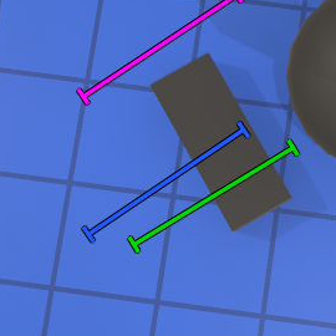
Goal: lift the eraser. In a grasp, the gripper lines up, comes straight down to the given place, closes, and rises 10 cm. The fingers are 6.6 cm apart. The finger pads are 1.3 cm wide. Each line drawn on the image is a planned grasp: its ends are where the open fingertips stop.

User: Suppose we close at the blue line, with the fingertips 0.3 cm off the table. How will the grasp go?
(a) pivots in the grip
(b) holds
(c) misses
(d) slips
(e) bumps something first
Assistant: e
